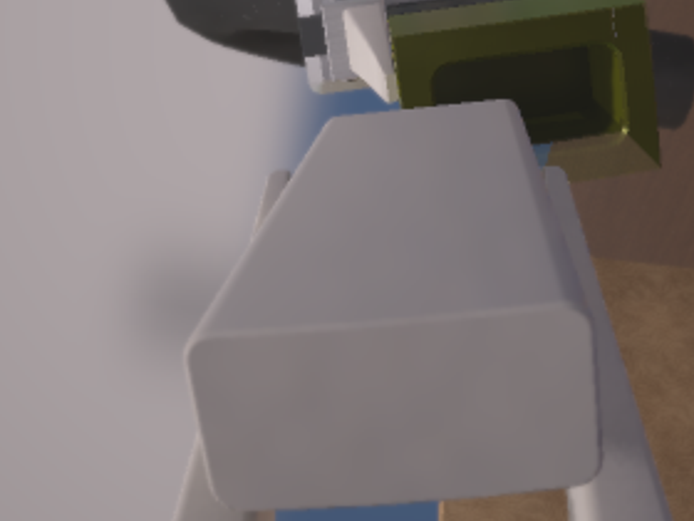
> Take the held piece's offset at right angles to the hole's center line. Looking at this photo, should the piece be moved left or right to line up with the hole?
It should be moved right.
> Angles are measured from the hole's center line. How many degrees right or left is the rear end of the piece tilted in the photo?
5° left.
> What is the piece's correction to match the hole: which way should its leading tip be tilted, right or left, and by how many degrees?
Left, 5 degrees
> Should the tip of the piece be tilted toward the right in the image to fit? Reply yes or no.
no
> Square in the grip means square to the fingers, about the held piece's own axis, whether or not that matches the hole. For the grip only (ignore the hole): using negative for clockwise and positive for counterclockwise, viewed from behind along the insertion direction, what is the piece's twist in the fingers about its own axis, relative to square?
6°
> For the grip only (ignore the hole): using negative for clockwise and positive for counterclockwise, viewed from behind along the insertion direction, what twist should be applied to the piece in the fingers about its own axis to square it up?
-6°
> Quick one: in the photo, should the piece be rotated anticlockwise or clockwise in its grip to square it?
It should be rotated clockwise in its grip.
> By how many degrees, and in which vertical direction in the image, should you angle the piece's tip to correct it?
2° up
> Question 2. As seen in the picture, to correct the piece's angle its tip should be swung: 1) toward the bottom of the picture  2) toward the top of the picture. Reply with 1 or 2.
2
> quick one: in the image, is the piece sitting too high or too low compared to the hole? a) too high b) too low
b
